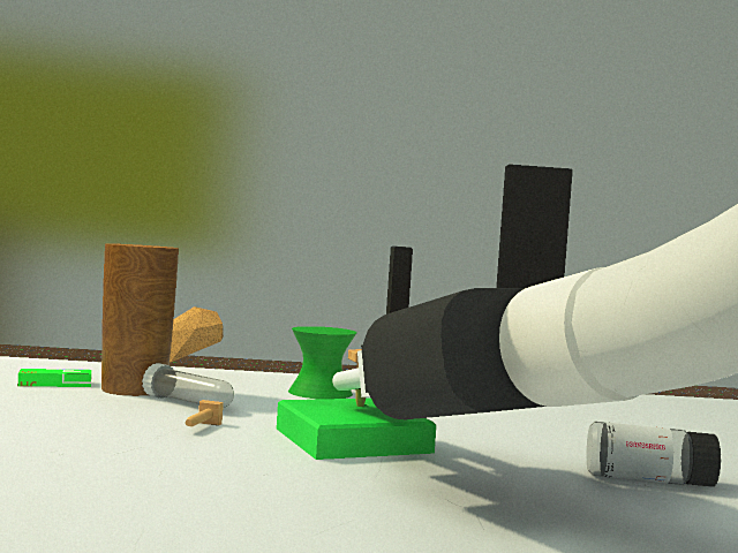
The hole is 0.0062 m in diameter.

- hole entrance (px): [363, 404]
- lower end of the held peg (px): [360, 405]
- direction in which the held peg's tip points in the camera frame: [-0.04, 1.00, 0.06]
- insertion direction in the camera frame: [-0.07, 1.00, 0.04]
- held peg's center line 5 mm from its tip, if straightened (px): [361, 396]
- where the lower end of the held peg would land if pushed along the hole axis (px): [360, 406]

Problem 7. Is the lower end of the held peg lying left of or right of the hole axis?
left

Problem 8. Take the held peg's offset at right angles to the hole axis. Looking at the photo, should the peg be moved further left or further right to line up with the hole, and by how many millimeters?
Further right, 2 mm

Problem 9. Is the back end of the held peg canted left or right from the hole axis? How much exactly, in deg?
2° left

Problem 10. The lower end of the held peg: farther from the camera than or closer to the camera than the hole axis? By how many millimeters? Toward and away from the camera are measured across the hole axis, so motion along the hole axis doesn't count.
Hard to tell from this view: somewhere between 10 mm closer and 4 mm farther. I'd look again from closer, or from another side.
